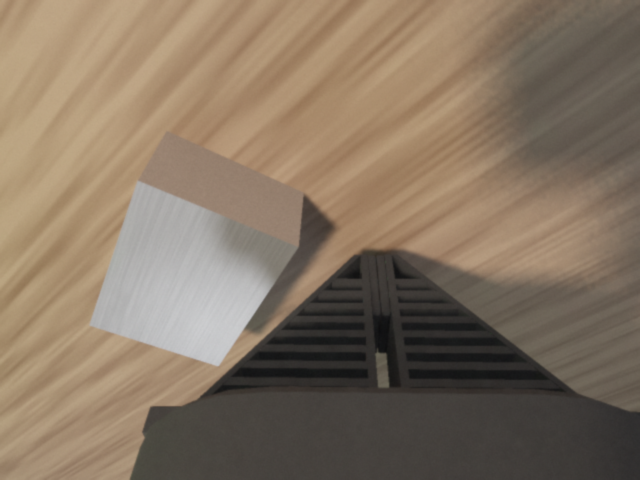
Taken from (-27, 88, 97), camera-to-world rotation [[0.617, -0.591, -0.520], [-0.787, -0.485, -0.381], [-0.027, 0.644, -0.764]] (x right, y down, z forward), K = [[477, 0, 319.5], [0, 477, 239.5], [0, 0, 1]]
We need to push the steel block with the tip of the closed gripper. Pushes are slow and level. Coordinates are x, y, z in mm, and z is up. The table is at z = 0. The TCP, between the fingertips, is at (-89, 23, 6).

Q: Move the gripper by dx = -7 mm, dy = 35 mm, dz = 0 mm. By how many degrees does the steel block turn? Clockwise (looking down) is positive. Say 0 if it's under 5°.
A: -34

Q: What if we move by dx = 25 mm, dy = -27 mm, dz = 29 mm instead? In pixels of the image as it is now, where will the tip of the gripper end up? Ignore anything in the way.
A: (553, 364)
